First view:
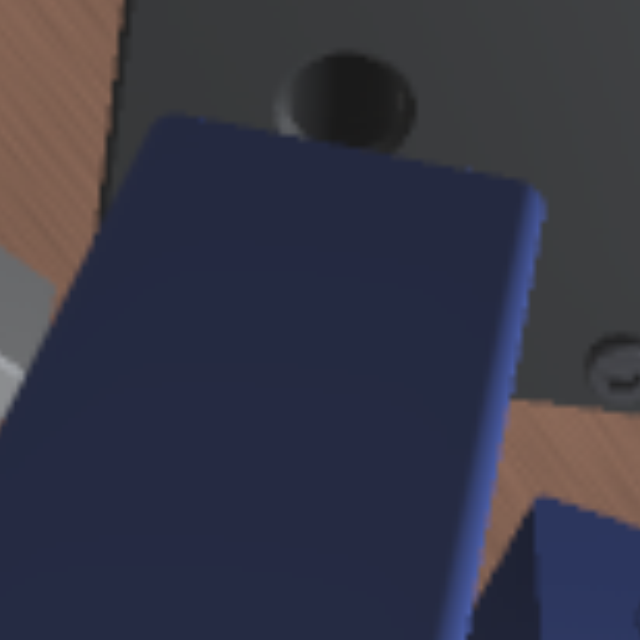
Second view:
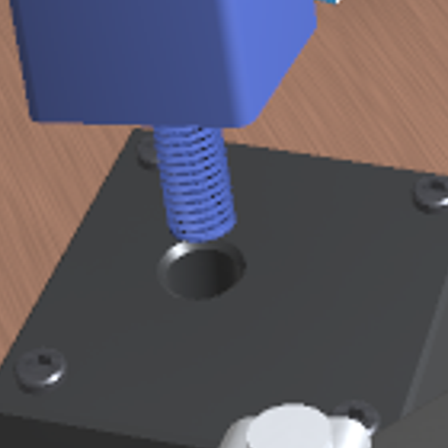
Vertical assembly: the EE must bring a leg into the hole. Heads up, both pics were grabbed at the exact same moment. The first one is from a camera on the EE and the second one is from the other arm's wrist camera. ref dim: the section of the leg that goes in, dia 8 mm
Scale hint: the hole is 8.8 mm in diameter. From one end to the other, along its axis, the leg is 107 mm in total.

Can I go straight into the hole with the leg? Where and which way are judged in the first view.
No. Tilt the leg's back end 7.0° right and 10.9° away from the camera, pivoting on its tip. Move the leg 1.1 mm left and 2.3 mm toward the camera. Then slide it straight in.
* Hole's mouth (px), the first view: (345, 108)
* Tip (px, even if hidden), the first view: (358, 202)
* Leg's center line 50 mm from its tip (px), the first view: (247, 548)
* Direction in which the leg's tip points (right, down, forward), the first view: [0.17, -0.26, 0.95]
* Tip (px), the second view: (202, 226)
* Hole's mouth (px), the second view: (201, 268)
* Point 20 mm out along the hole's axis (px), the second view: (192, 141)
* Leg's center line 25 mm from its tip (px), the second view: (173, 36)
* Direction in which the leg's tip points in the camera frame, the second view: [0.08, 0.94, 0.34]
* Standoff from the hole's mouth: 9.1 mm
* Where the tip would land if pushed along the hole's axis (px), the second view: (206, 282)
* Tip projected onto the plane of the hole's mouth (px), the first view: (359, 134)
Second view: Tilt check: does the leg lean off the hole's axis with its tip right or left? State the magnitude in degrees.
Right, 3.9°
